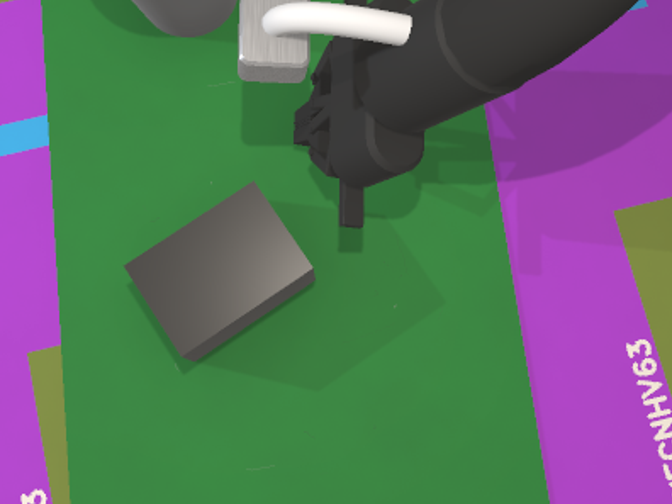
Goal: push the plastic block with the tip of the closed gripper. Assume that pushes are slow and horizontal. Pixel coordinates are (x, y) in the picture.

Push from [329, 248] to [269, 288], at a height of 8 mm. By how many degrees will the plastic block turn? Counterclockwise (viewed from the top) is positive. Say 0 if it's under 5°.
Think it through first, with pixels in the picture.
In the picture, it goes mostly left.
The center of mass is at [223, 273]. Projected to the push's height, it's at [226, 277].
The push's line passes below the center of mass.
Pushing left, below the center of mass, turns it clockwise.
Answer: -23
